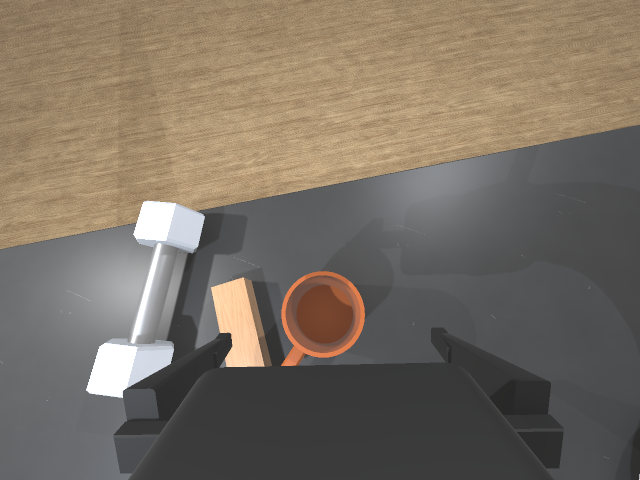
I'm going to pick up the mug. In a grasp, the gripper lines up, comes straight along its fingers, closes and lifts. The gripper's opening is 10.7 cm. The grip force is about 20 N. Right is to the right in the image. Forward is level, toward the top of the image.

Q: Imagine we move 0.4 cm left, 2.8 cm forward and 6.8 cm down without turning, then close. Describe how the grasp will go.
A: The fingers miss it, and close on air.

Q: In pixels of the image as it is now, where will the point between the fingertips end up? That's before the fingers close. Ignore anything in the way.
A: [324, 294]

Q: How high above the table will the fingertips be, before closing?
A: 9.1 cm
